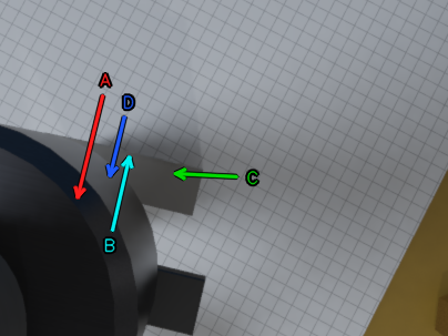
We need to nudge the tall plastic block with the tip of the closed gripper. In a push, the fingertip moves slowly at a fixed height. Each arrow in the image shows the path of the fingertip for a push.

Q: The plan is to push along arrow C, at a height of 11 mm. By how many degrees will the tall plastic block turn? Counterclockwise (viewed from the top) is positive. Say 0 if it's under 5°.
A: 0
